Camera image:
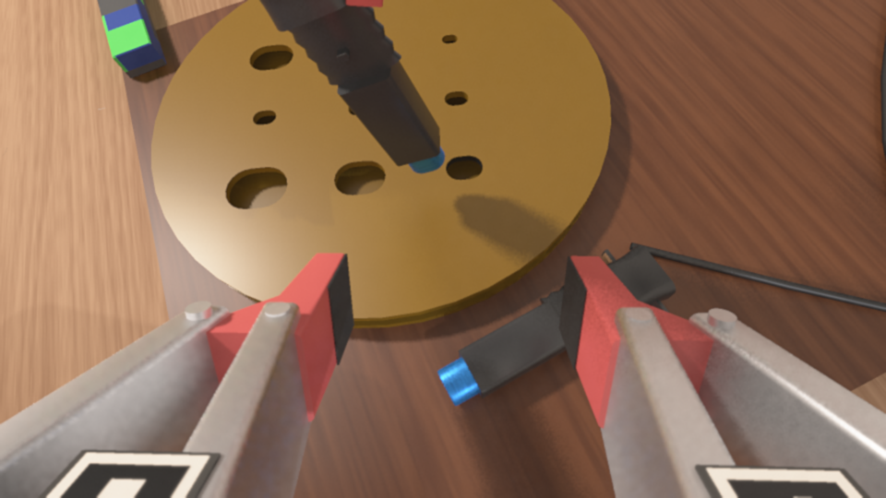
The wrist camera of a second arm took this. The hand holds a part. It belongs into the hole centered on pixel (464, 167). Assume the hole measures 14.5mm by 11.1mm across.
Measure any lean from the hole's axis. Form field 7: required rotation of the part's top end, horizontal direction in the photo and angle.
Right, 18.2°
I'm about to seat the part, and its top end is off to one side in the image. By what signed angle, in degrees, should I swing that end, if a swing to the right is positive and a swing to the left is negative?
18.2°
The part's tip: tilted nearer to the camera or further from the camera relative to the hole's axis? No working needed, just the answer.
Nearer
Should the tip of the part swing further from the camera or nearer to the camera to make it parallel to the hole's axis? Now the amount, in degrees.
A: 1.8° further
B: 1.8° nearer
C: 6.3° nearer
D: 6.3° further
A
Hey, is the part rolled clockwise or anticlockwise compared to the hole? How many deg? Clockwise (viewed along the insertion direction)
2.5° clockwise
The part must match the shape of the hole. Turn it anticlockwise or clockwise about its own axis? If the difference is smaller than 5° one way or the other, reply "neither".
neither
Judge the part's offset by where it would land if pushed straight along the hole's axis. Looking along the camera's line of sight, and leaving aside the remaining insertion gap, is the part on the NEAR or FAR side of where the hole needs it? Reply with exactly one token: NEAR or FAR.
NEAR
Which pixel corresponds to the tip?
(428, 161)
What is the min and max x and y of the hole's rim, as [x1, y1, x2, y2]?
[445, 155, 482, 180]
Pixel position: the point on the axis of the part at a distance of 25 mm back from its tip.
(395, 114)
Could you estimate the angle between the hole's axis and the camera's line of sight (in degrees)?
35.0
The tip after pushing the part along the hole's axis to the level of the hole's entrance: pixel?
(432, 190)
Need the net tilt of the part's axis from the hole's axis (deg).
18.3
